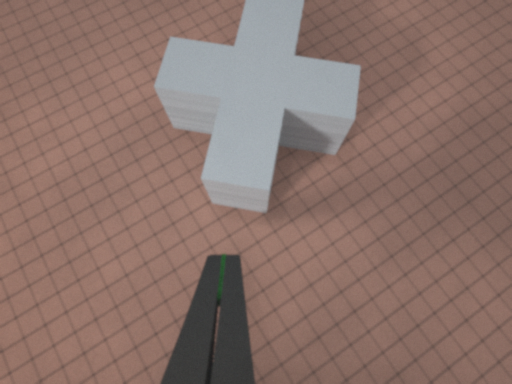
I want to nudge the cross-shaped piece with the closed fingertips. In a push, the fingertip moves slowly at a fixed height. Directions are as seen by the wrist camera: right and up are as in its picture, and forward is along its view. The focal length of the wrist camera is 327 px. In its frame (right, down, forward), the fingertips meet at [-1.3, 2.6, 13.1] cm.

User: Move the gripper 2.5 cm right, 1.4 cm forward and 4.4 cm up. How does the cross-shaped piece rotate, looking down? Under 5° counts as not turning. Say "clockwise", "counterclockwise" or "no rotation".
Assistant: counterclockwise

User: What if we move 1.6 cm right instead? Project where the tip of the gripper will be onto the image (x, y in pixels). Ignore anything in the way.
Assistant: [263, 258]
